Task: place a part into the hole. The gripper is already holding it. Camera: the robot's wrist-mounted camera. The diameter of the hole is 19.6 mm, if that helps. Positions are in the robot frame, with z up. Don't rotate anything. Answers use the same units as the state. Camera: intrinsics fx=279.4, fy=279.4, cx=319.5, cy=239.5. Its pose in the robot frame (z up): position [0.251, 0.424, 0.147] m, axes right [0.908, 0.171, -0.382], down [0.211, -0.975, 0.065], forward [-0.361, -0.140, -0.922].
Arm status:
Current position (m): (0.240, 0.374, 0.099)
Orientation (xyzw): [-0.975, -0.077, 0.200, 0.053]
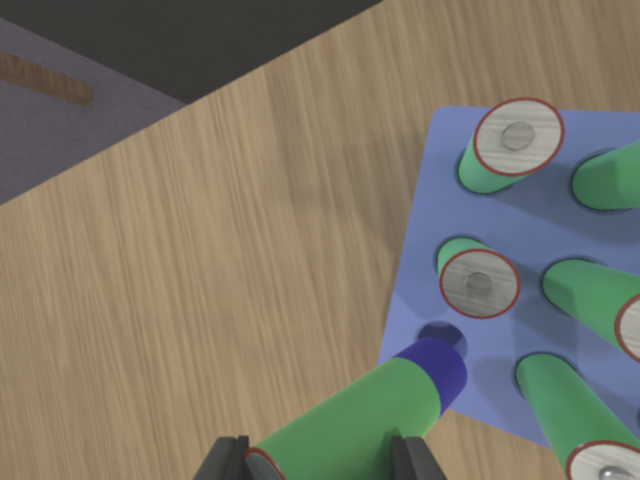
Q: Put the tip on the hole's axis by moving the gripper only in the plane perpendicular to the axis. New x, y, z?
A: (0.243, 0.369, 0.099)
